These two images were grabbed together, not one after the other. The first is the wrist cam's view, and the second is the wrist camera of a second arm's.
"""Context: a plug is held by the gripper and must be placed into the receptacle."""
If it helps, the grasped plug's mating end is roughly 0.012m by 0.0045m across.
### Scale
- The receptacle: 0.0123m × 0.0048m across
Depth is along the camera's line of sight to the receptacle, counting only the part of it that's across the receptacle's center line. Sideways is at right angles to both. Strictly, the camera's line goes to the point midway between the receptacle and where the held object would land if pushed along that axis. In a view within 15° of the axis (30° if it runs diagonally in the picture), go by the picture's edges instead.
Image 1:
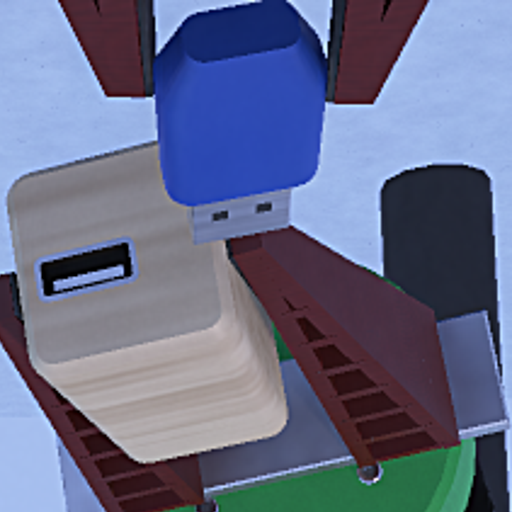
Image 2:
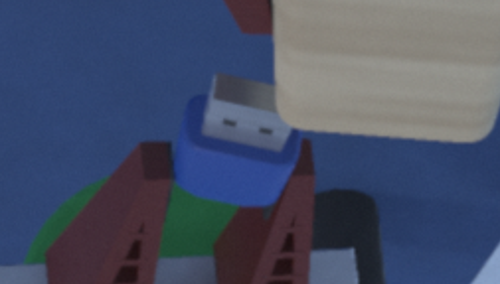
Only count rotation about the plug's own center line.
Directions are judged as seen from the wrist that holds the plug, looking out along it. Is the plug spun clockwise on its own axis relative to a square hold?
no

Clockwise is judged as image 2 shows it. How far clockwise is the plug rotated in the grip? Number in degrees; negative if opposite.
14.5

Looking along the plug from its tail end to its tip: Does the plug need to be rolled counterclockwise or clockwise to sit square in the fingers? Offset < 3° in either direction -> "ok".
clockwise

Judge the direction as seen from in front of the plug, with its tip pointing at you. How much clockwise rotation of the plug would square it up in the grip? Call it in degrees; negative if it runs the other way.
-14.5
